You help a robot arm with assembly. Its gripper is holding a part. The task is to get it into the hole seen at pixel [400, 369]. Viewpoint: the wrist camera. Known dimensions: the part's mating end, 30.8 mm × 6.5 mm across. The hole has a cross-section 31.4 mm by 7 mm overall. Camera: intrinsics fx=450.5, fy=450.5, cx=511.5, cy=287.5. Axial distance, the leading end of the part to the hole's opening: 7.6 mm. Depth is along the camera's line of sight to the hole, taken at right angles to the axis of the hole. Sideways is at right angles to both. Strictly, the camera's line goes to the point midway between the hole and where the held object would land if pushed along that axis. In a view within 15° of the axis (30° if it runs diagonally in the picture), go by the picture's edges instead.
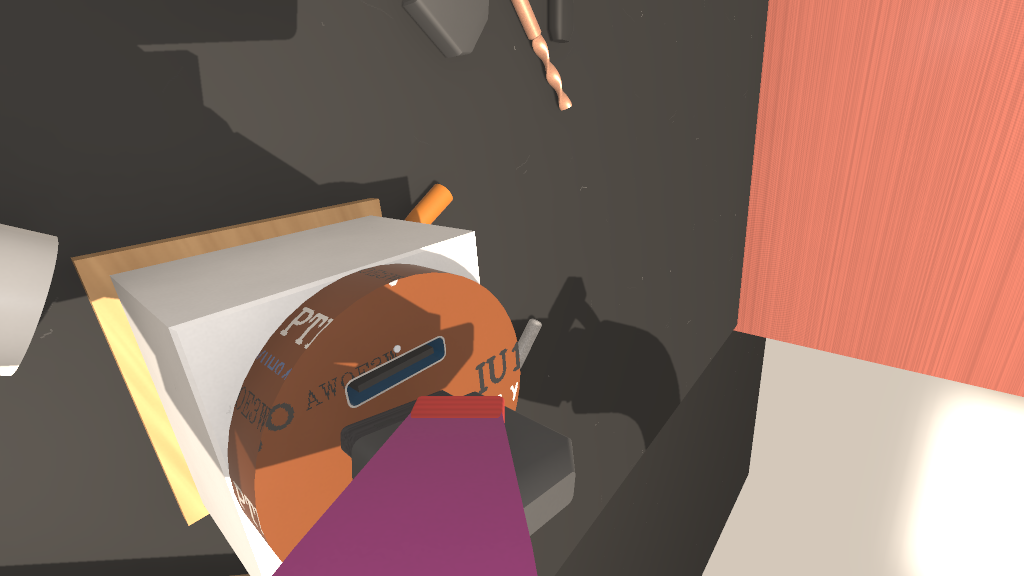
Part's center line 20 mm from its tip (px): (447, 451)
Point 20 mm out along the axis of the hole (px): (449, 393)
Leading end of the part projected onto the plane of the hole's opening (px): (380, 407)

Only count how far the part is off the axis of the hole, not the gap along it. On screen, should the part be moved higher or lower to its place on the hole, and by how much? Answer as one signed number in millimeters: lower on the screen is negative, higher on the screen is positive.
+11 mm

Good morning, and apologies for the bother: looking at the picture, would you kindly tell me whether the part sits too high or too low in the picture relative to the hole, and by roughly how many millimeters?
Too low, by 11 mm

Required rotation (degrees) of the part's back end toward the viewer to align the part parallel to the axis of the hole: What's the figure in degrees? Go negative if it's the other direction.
-1

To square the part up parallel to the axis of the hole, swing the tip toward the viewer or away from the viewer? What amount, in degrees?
1° toward

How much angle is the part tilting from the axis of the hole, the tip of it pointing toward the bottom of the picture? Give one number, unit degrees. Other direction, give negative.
-1

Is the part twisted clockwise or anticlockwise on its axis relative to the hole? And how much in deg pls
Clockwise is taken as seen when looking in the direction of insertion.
11° clockwise

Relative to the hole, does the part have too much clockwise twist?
Yes.
